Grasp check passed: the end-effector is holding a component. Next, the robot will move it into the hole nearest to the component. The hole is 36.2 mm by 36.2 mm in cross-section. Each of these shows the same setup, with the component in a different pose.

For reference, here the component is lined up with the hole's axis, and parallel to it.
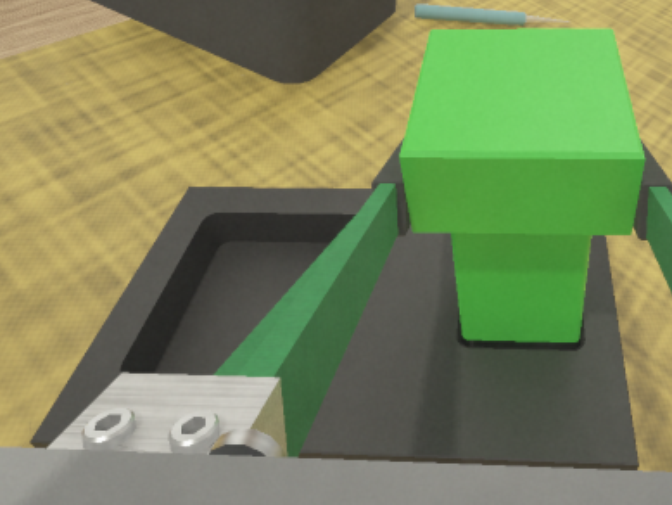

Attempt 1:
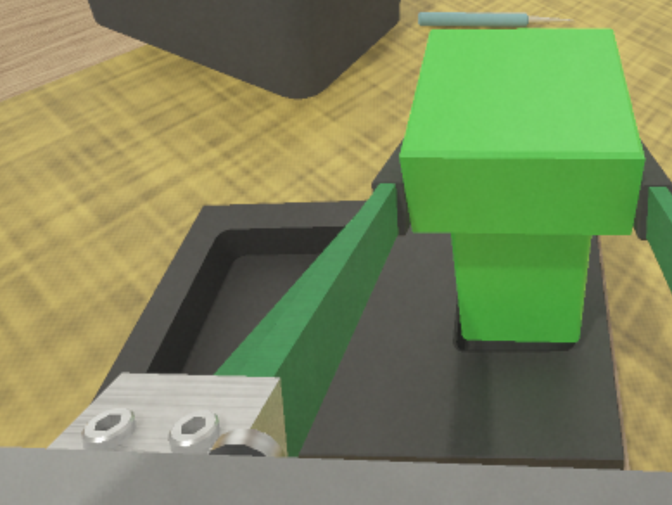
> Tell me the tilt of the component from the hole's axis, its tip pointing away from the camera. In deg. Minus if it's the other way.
0
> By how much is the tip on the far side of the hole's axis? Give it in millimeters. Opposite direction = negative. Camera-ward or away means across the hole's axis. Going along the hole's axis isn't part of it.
-3.7
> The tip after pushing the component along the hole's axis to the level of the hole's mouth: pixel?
(522, 304)
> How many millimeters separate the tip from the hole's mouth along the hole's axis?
8.9 mm

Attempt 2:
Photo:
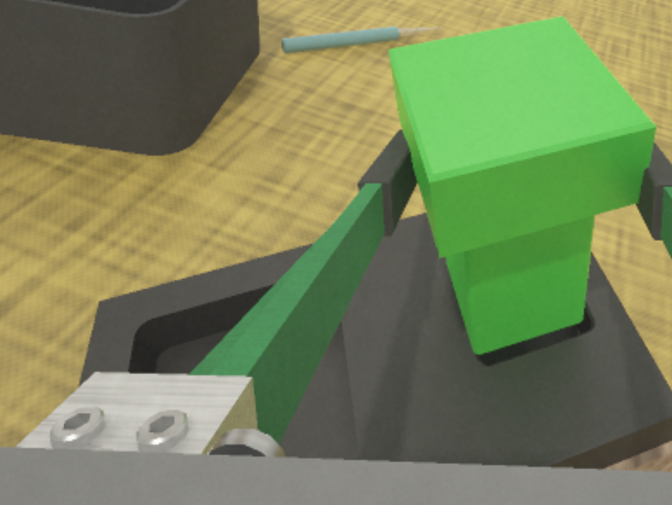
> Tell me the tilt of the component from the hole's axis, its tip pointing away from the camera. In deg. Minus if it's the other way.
0
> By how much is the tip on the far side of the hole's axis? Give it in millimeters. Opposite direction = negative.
-0.1
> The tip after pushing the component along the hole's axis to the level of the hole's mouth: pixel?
(511, 295)
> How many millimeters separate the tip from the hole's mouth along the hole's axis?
3.4 mm

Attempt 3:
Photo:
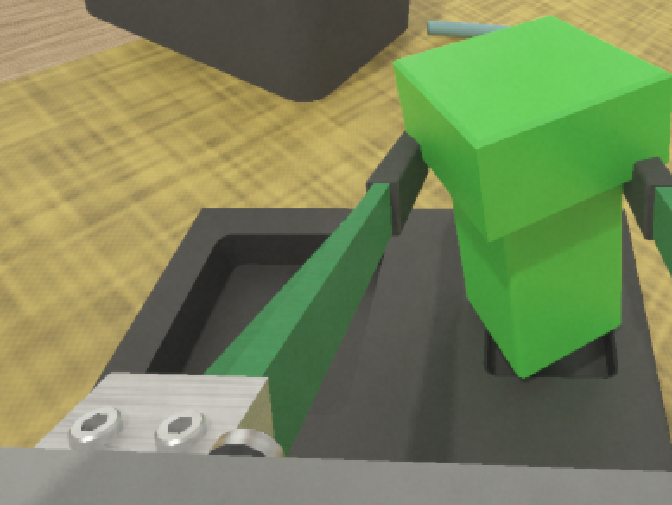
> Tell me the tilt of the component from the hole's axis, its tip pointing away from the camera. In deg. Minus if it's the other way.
-7
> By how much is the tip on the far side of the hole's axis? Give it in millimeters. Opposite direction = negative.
0.4
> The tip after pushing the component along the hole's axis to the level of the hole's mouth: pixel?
(541, 313)
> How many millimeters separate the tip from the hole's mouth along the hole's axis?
2.9 mm

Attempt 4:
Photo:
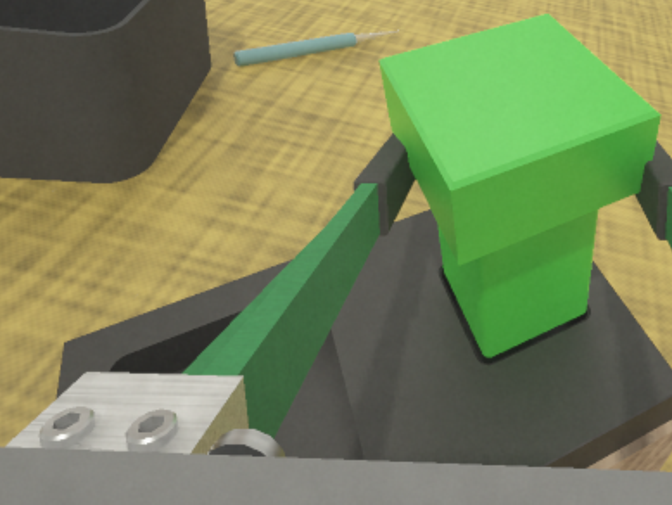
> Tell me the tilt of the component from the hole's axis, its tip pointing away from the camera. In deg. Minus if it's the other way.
0
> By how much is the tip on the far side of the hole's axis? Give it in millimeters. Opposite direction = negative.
0.0
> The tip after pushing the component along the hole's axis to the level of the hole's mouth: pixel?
(512, 290)
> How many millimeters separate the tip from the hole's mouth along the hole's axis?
1.3 mm

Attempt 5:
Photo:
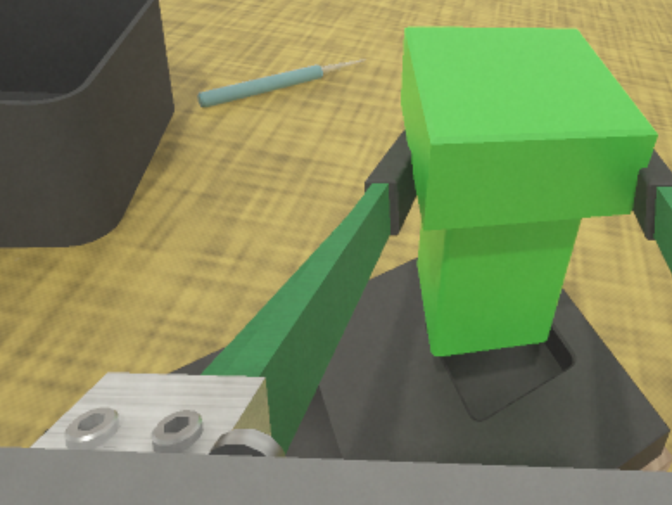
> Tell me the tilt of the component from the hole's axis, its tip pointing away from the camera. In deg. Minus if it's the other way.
-5
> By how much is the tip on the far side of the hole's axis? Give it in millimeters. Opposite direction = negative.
3.2
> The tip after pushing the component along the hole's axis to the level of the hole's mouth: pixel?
(481, 332)
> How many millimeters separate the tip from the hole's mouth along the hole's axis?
20.0 mm

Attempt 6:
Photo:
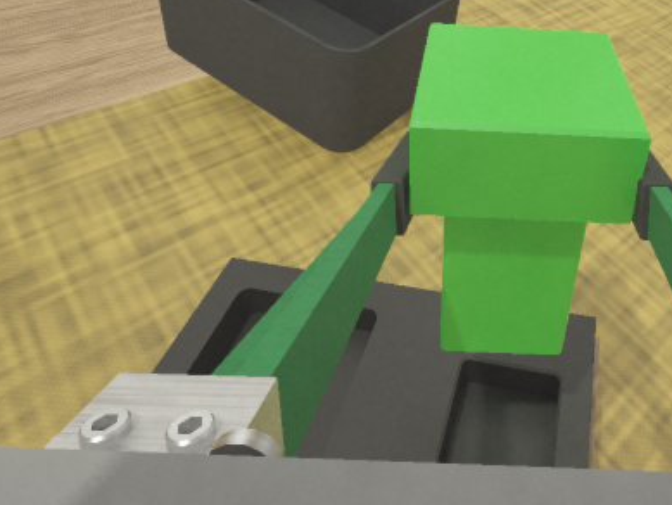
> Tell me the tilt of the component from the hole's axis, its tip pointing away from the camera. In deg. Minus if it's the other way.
-4
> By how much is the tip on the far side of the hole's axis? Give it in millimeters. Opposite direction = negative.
11.4
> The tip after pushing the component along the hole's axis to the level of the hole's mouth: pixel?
(502, 383)
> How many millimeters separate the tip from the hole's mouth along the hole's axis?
48.6 mm

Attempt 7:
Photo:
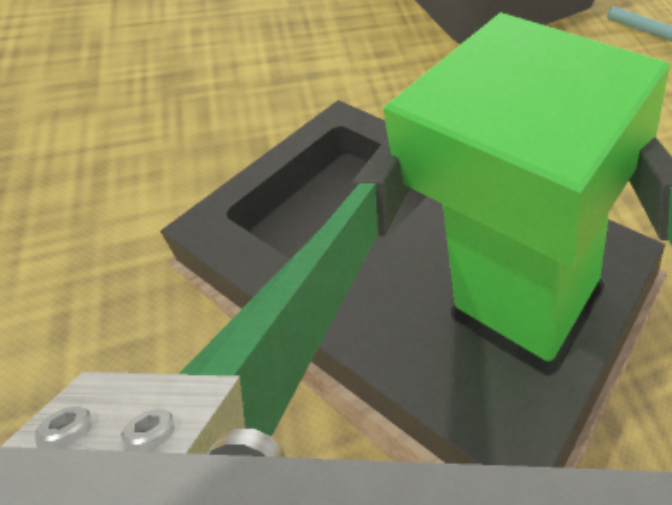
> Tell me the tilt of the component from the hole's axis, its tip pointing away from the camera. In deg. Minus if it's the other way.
0
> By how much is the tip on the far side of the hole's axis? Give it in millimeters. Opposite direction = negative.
0.0
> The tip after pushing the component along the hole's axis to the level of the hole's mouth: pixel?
(528, 298)
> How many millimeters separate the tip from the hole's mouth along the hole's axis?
5.1 mm
